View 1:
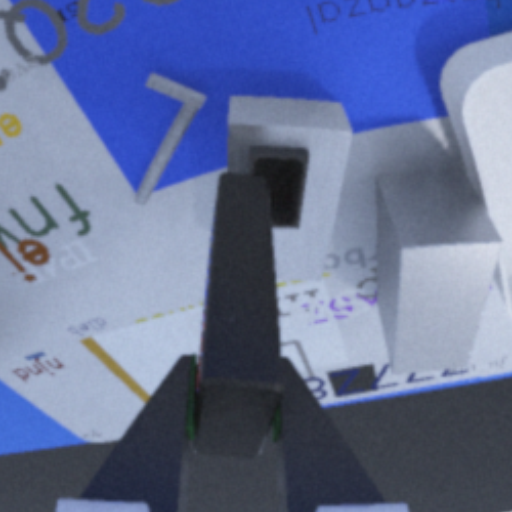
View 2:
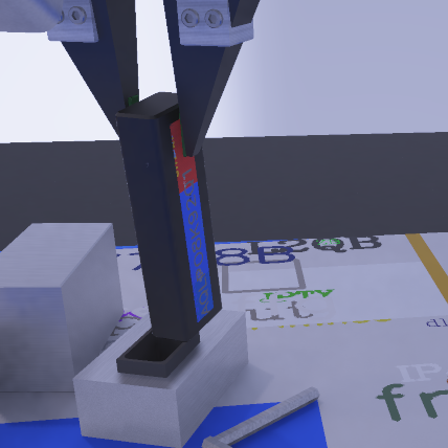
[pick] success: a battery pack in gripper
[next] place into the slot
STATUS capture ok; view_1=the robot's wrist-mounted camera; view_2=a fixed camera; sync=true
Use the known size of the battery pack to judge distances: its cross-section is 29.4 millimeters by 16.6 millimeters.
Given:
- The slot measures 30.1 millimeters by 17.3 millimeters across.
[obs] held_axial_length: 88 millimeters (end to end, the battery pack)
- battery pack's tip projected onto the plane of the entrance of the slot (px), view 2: (190, 346)
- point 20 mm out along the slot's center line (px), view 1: (278, 226)
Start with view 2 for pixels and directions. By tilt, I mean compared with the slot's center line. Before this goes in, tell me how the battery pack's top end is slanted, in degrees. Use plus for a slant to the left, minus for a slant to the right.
+3°
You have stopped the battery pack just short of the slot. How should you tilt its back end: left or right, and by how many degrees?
Right, 3°
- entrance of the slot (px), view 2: (159, 344)
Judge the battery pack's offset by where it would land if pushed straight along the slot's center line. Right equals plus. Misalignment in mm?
12.4 mm
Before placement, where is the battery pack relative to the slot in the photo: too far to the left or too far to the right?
It's too far to the right.
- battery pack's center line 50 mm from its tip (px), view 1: (236, 304)
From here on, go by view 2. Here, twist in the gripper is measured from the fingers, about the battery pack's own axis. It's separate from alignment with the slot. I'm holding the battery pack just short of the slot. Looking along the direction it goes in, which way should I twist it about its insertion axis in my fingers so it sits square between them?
Counterclockwise
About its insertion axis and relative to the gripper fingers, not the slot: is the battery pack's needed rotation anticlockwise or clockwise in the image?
anticlockwise
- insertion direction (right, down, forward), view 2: [0.00, 0.91, 0.41]
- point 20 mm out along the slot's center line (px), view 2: (154, 298)
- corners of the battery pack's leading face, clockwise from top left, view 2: (154, 336), (190, 304), (221, 309), (187, 342)
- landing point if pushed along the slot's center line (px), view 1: (238, 193)
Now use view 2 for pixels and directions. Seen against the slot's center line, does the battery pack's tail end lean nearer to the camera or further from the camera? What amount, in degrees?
nearer, 5 degrees
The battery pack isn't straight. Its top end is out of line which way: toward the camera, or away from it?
toward
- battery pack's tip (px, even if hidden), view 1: (238, 209)
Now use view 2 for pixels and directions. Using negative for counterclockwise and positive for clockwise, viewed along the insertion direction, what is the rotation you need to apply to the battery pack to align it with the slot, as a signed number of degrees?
-7°
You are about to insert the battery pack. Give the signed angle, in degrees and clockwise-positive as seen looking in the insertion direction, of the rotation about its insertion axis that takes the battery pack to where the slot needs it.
-7°
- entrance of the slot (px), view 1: (276, 192)
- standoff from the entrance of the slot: 10.5 mm
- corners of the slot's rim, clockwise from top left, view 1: (254, 157), (304, 159), (295, 225), (250, 223)
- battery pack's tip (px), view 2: (188, 322)
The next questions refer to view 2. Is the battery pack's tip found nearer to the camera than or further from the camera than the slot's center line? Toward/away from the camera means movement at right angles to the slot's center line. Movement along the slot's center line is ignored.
nearer
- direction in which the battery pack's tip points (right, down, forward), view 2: [0.02, 0.87, 0.50]
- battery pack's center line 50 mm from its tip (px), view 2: (171, 205)
